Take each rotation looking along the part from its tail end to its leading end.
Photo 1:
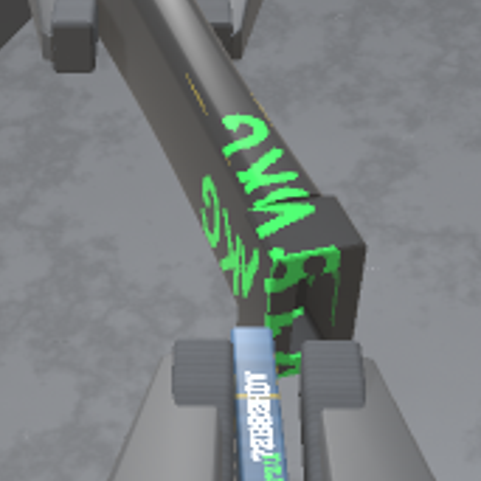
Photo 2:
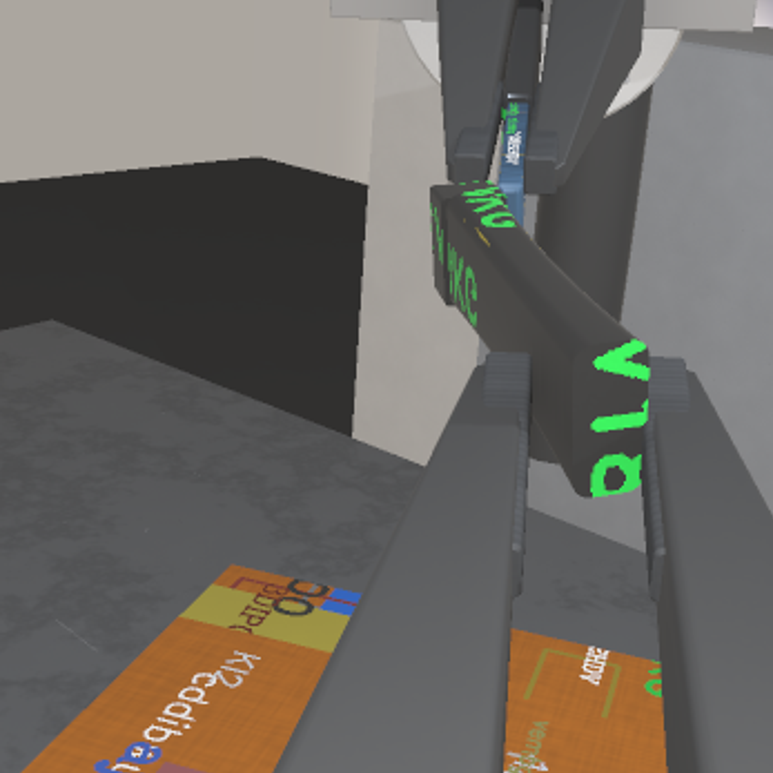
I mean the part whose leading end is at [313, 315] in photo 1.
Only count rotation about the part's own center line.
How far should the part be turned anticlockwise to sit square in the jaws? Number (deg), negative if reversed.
-2

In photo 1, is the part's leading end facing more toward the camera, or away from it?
Toward
